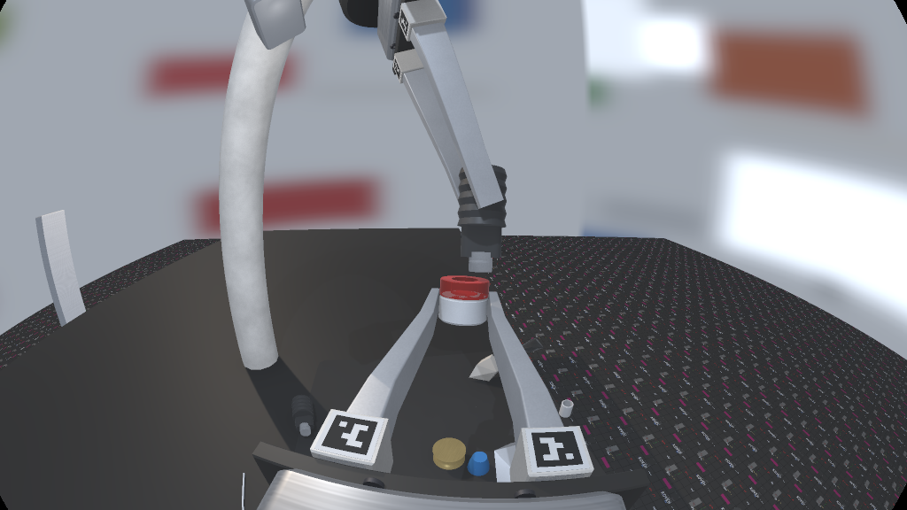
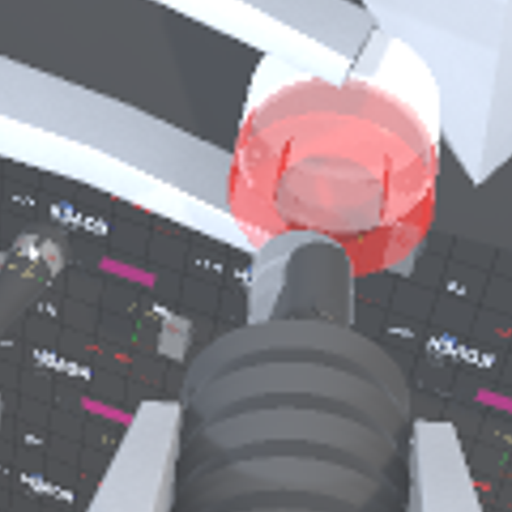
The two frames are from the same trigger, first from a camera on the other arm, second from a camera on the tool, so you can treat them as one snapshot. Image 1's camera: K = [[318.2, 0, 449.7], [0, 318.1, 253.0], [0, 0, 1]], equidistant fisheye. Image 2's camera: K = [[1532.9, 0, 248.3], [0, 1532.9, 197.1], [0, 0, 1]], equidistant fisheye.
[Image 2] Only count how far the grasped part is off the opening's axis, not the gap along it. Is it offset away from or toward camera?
Away

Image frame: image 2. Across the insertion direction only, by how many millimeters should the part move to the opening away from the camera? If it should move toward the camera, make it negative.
-8 mm

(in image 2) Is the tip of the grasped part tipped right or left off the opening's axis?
Left

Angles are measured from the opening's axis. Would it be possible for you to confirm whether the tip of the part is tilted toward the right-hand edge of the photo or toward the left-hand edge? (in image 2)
It is tilted toward the left-hand edge.

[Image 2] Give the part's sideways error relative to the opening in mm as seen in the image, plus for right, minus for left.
-2 mm

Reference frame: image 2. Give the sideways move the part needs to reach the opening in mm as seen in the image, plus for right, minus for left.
+2 mm
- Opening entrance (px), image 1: (465, 279)
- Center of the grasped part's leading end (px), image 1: (480, 271)
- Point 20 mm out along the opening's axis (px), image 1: (467, 244)
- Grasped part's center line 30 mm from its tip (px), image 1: (481, 219)
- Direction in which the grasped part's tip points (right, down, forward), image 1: [-0.03, 1.00, 0.00]
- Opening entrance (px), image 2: (330, 200)
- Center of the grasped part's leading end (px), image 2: (302, 266)
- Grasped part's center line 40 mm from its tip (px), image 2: (291, 488)
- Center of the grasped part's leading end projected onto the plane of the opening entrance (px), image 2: (306, 243)
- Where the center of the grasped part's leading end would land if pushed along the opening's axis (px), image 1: (479, 280)

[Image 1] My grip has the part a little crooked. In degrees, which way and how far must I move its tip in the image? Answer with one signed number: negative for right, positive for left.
1.7°

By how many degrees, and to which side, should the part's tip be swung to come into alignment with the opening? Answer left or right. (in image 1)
1.7 degrees, left
